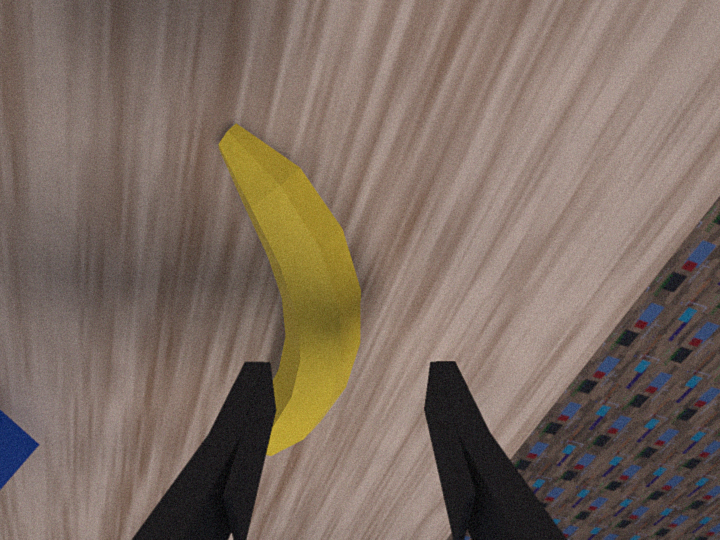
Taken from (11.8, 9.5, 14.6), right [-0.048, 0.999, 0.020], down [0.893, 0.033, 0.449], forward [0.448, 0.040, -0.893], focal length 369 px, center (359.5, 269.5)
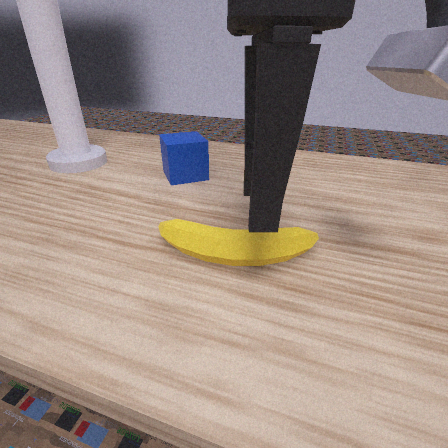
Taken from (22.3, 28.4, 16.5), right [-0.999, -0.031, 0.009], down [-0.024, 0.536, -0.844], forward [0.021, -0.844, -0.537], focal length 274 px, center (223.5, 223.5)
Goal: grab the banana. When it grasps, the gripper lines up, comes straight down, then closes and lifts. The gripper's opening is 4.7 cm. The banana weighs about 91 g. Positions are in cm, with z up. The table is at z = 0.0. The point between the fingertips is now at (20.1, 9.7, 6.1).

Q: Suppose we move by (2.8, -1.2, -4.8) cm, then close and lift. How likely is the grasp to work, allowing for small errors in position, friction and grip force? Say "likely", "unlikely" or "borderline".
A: borderline
